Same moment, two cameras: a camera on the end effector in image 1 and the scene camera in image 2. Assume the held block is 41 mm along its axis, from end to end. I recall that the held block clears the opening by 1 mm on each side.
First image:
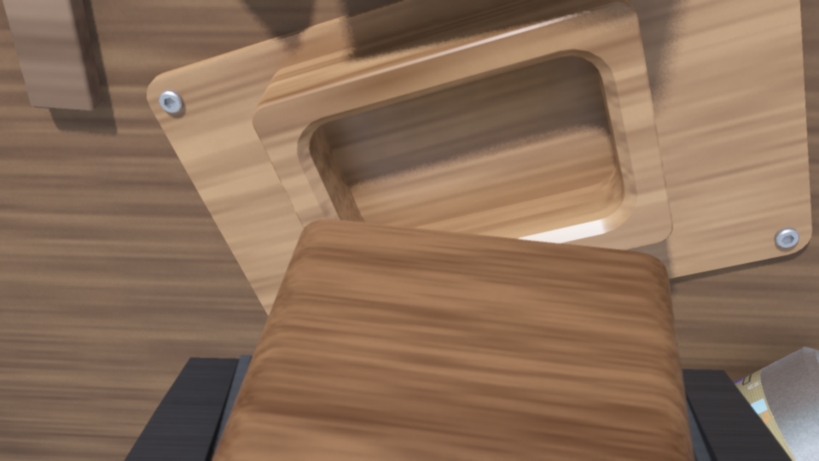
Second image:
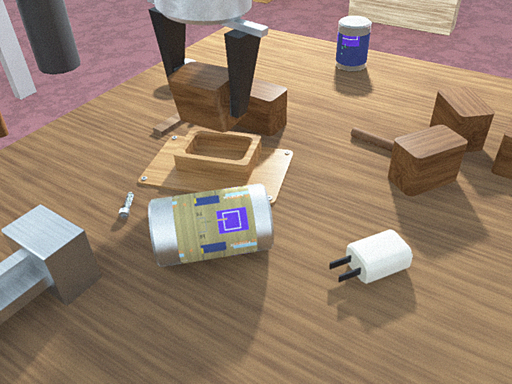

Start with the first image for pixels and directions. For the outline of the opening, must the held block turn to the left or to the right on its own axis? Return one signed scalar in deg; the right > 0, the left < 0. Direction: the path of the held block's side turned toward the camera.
-20
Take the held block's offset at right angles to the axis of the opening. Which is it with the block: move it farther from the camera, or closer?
Move it closer to the camera, 5.0 mm.
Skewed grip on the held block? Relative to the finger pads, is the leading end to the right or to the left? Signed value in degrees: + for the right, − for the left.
+8
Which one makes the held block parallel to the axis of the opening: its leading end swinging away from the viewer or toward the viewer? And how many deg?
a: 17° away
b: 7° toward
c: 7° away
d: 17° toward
c
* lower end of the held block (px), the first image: (474, 313)
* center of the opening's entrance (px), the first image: (467, 177)
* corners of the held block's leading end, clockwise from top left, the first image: (296, 214), (676, 254), (628, 399), (315, 359)
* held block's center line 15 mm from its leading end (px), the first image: (464, 389)
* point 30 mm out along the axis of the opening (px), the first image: (464, 272)
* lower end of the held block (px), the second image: (213, 116)
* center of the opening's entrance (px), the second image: (218, 144)
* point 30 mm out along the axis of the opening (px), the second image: (215, 117)
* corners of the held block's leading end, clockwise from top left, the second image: (177, 119), (201, 100), (248, 112), (225, 133)
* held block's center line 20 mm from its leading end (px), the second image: (207, 96)
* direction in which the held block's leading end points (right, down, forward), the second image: [0.16, 0.73, 0.67]
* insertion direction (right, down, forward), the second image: [0.03, 0.77, 0.63]
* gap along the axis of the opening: 34.4 mm
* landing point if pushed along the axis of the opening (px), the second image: (216, 147)
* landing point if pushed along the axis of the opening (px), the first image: (475, 199)
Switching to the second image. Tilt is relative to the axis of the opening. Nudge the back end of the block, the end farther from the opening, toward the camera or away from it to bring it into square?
Away from it
